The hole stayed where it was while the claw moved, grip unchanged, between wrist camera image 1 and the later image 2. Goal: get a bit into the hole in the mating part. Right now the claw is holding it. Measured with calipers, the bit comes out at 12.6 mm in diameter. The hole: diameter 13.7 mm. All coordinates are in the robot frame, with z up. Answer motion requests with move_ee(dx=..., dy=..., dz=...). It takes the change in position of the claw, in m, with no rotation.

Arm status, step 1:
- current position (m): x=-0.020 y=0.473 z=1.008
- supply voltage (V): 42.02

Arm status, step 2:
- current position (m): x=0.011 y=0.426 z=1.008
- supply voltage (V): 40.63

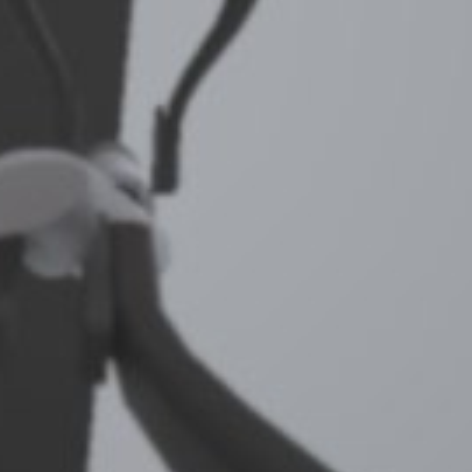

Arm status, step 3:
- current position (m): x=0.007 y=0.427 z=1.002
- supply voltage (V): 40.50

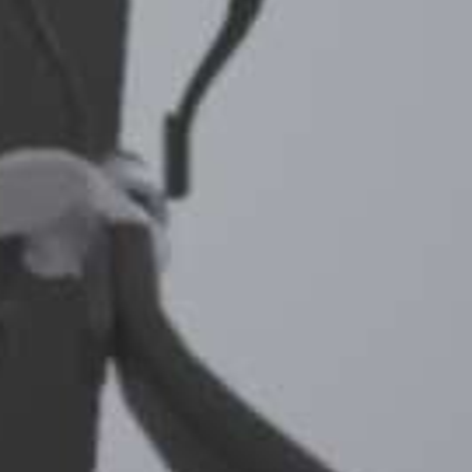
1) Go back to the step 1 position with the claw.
move_ee(dx=-0.027, dy=0.046, dz=0.006)
